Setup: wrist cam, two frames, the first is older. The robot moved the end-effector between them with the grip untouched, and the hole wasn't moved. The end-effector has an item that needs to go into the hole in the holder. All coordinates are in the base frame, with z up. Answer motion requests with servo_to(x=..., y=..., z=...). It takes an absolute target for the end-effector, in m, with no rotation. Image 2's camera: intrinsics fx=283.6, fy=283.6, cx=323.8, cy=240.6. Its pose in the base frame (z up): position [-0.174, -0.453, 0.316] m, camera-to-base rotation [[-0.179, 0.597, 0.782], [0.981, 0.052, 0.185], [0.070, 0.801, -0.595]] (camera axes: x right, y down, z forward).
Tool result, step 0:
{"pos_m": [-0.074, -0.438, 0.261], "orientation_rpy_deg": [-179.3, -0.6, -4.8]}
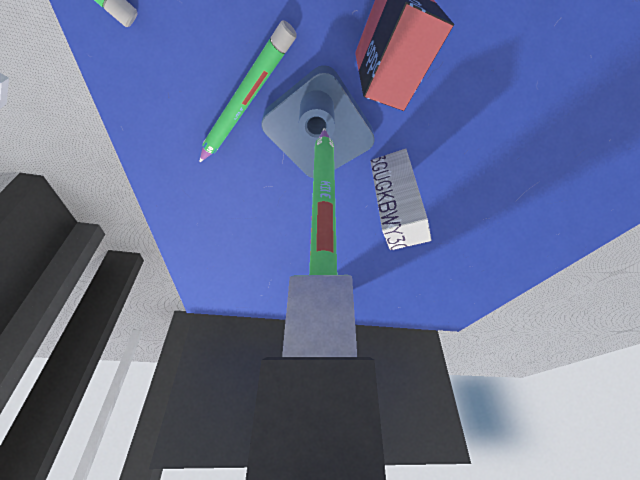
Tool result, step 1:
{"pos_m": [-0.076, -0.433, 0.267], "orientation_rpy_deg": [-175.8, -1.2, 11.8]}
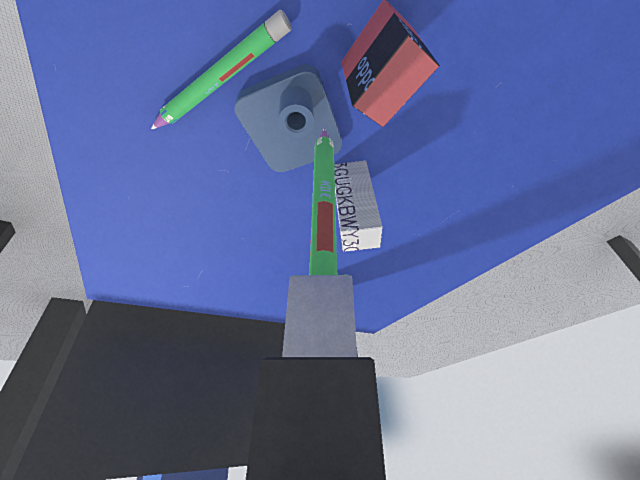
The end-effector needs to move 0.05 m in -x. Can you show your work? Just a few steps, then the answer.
Now at [-0.076, -0.433, 0.267]
Move by [-0.050, 0.000, 0.000]
x: -0.076 - 0.050 = -0.126
y: -0.433 + 0.000 = -0.433
z: 0.267 + 0.000 = 0.267
Final answer: servo_to(x=-0.126, y=-0.433, z=0.267)

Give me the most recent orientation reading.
[-175.8, -1.2, 11.8]
